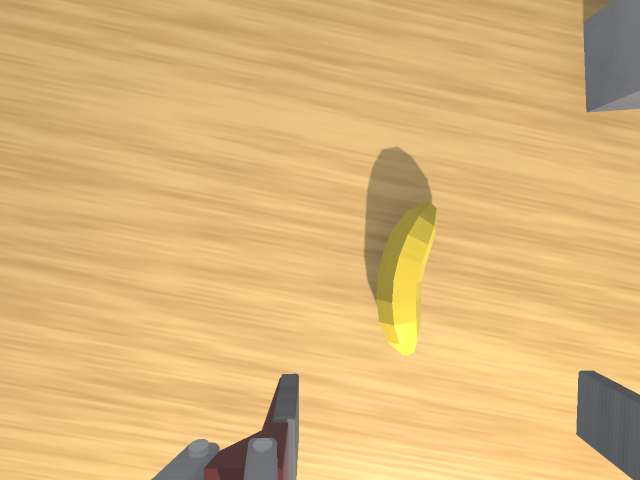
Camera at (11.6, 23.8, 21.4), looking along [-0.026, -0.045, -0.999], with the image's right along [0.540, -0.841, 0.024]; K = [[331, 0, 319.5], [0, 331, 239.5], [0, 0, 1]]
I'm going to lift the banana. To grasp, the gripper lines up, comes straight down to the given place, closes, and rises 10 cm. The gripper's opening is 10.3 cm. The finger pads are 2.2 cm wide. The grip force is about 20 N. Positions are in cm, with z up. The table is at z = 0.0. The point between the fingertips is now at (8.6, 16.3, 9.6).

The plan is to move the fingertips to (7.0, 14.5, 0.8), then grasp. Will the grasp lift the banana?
No.

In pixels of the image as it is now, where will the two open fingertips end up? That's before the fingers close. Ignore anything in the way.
(315, 366) and (475, 364)

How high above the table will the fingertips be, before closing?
0.8 cm
